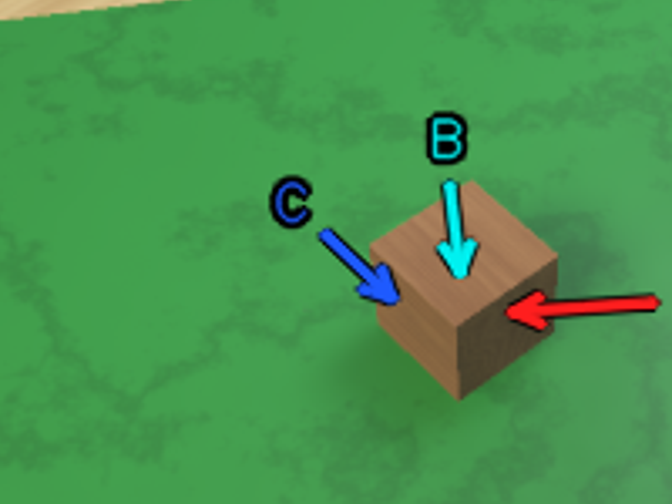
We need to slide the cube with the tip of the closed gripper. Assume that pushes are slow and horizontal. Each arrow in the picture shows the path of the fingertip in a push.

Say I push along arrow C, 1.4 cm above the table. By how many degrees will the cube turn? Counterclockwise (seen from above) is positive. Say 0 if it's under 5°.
26
